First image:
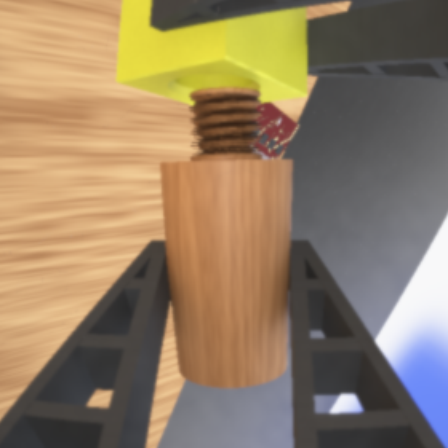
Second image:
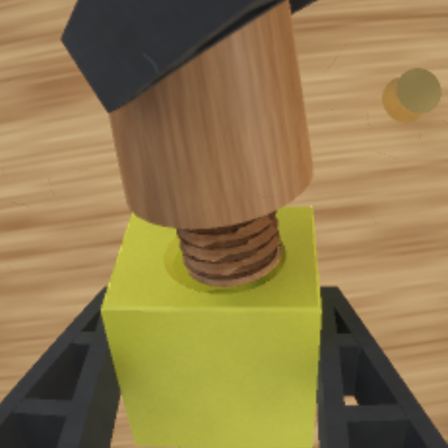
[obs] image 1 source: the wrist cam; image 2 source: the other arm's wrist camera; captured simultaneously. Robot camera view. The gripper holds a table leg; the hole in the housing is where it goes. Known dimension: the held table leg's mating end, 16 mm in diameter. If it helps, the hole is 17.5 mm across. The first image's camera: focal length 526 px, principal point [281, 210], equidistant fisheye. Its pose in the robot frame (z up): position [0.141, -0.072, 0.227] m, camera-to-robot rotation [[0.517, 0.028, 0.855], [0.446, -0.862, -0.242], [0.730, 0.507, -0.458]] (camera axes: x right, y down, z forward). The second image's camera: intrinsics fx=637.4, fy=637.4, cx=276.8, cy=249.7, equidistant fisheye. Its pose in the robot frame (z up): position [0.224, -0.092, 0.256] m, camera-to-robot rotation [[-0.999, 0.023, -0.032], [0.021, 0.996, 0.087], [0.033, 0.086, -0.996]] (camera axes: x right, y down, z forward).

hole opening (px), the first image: [214, 87]
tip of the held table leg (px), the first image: [225, 92]
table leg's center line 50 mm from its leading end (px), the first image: [230, 321]
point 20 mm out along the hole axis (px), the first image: [212, 176]
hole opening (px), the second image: [224, 254]
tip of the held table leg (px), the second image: [233, 259]
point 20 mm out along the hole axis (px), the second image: [218, 147]
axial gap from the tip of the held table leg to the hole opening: 2 mm
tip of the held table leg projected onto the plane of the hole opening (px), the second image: [233, 270]
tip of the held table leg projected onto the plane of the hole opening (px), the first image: [225, 82]
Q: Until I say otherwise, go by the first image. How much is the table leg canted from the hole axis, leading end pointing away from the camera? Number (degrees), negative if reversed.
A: -7
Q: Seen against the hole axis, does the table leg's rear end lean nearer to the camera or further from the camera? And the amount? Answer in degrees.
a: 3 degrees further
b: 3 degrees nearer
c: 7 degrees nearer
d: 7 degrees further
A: d
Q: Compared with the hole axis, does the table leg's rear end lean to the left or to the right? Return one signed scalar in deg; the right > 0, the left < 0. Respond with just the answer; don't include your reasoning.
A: 1
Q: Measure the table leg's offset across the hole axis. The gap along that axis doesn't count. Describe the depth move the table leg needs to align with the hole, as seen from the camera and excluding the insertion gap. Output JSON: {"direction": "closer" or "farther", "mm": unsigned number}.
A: {"direction": "farther", "mm": 4}
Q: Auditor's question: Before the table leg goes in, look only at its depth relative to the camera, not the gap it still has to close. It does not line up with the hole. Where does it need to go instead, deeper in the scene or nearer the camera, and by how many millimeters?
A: Deeper in the scene, 4 mm
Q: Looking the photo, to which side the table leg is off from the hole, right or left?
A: Right
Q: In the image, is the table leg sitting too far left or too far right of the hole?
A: Right
